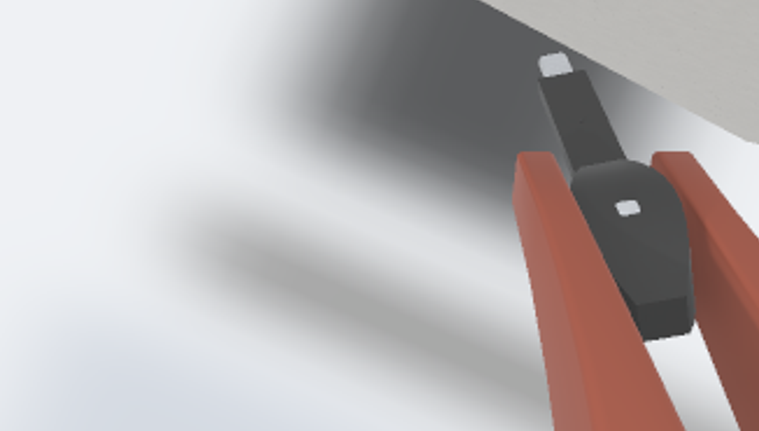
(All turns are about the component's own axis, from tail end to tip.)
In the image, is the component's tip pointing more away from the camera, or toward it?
away
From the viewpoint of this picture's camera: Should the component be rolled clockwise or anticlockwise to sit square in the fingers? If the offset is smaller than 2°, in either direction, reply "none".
clockwise
